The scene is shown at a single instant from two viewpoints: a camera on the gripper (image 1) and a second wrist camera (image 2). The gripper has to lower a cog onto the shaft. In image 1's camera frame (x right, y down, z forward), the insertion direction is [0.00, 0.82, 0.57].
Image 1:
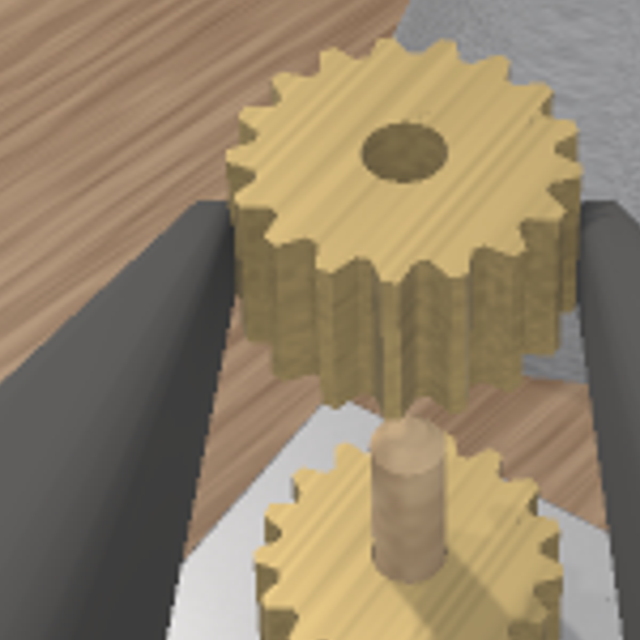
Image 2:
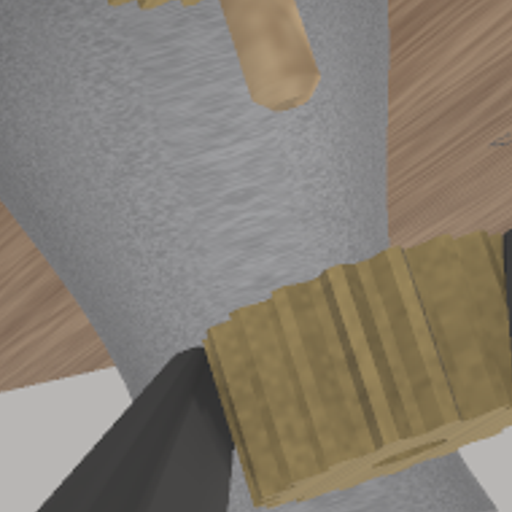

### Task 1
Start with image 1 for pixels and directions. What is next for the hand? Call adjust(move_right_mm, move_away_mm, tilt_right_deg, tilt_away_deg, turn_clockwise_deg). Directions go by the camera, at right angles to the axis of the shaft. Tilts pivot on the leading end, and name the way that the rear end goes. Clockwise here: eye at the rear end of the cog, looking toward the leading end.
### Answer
adjust(0.0, 0.0, 0, 0, 0)
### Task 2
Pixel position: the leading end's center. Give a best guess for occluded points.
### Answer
(406, 286)
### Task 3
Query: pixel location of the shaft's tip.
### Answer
(407, 432)
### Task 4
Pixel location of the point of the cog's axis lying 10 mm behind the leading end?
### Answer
(405, 195)
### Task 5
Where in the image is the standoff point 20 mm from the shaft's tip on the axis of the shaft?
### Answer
(405, 262)
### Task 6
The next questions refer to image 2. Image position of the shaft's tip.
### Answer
(291, 103)
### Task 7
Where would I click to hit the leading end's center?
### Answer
(353, 289)
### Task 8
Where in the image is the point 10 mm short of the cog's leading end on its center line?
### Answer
(391, 401)
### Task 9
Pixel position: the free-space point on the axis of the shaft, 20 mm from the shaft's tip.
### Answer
(364, 319)
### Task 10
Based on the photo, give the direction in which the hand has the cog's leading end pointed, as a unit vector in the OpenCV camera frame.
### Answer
[-0.32, -0.89, 0.31]
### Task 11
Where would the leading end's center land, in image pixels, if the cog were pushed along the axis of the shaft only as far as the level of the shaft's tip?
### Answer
(291, 103)
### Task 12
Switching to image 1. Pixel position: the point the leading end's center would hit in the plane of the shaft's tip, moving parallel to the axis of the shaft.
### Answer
(407, 432)
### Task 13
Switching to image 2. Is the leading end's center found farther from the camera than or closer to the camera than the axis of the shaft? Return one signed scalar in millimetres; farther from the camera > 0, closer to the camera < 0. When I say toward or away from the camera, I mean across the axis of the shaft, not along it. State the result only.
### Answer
0
